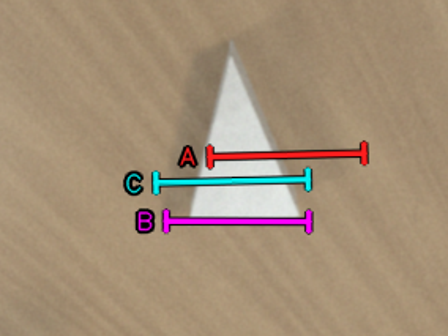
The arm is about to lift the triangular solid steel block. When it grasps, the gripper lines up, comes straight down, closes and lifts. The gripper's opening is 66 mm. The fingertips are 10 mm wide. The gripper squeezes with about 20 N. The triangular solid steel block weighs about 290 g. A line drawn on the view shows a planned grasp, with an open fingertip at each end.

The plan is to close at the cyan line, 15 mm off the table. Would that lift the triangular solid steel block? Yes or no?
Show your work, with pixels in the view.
Open fingertips: [156, 182] and [308, 179]
Way in: clear.
The fingers overlap it by 8 mm from their tips.
Width at the pads: 40 mm
Once gripped, the pads press on it about 20° from head-on.
Weight: about 290 g
Center of mass: [240, 161], 7 mm horizontally from the middle of where it's gripped
The pads can hold that.
Answer: Yes
